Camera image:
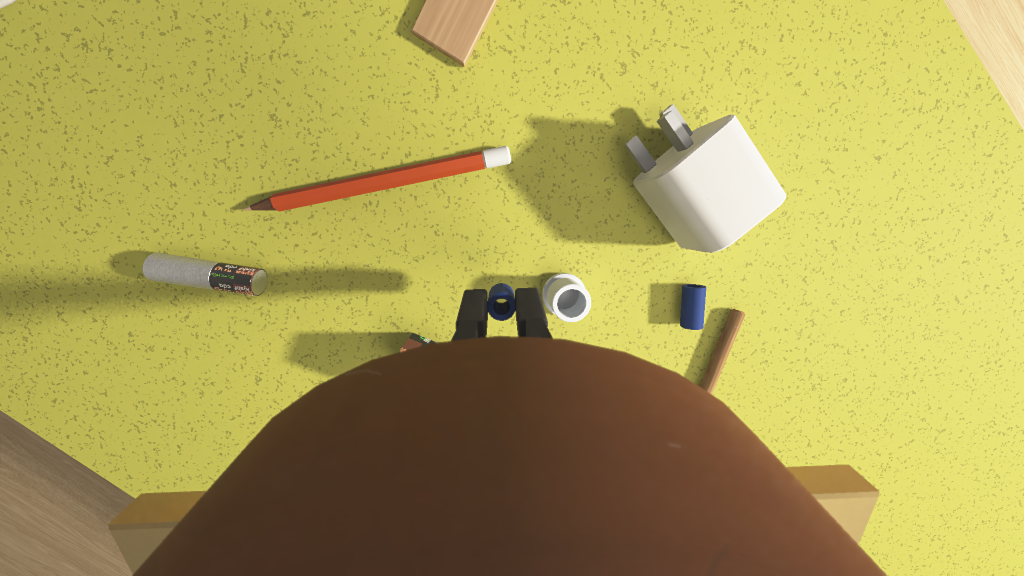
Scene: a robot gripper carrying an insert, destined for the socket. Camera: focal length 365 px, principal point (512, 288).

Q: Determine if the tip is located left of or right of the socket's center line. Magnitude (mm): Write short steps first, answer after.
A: Tip at (501, 295), socket at (571, 303)
Gap along the axis ≈ 6.2 mm
Pushed straight in, it lands at (501, 292)
Its miss has a component of 70.9 px left
Scale that way ≈ 2.04 px/mm
Offset = 70.9 / 2.04 = 34.8 mm
Answer: Left, 34.8 mm
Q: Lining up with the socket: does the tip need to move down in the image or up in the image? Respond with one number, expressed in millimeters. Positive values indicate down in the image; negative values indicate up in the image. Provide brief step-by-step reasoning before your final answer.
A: Tip at (501, 295), socket at (571, 303)
Gap along the axis ≈ 6.2 mm
Pushed straight in, it lands at (501, 292)
Its miss has a component of 11.6 px up in the image
Scale that way ≈ 1.99 px/mm
Offset = 11.6 / 1.99 = 5.8 mm
Answer: 5.8
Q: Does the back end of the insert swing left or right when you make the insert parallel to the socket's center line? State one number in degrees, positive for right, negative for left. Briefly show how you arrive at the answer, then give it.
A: Tip at (501, 295)
20 mm back along its center line: (501, 305)
If it were straight, that would be at (502, 306)
The difference has a component of 0.9 px left
At about 2.41 px/mm, that's 0.9 / 2.41 = 0.4 mm
Its back end leans asin(0.4 / 20) = 1° that way, so its tip points right
Answer: 1
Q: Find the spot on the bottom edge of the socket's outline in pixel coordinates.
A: (571, 317)
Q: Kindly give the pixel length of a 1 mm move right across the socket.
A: 2.0
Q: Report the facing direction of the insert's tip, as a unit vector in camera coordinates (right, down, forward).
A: [-0.03, -0.18, 0.98]
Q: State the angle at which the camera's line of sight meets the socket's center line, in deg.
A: 18°
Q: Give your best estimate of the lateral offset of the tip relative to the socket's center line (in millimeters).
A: 35.3 mm
